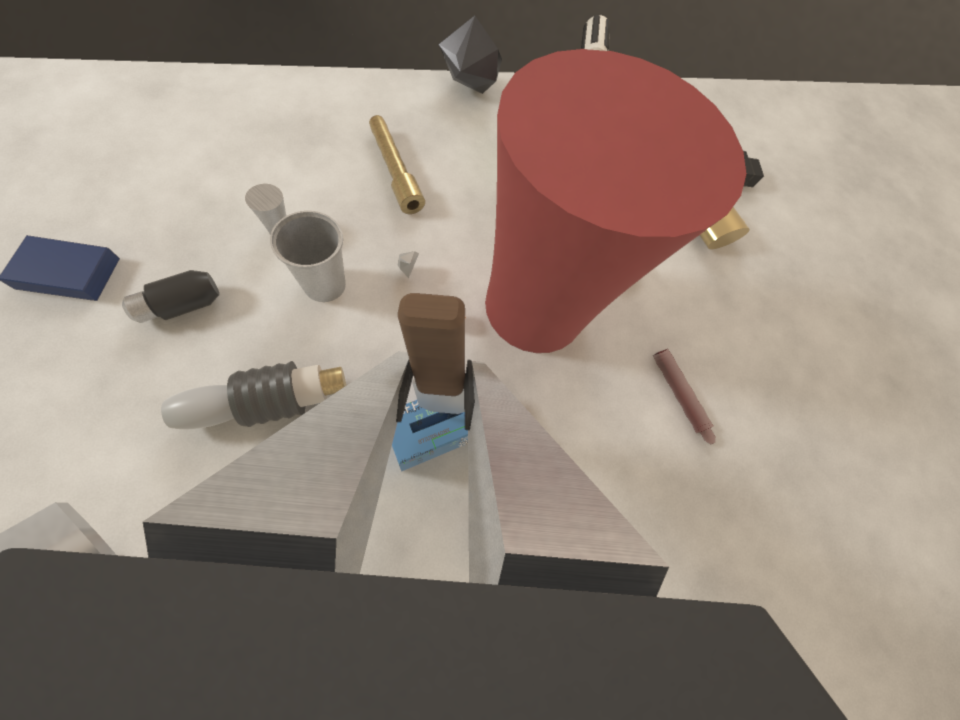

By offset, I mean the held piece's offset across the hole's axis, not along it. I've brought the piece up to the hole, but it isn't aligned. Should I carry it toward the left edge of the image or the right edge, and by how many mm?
The left edge, 4 mm

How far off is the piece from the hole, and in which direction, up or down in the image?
2 mm up

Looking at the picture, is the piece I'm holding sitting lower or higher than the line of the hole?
higher

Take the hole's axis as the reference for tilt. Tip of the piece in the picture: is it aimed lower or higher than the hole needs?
lower

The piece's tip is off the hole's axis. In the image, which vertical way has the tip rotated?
Down

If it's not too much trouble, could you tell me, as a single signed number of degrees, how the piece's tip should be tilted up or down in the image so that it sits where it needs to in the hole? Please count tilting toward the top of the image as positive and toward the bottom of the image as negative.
+3°

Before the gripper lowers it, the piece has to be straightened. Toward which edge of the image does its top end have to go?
Right

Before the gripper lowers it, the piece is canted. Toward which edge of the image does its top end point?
Left

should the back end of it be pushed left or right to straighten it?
right

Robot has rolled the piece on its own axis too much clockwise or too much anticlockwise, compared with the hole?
clockwise
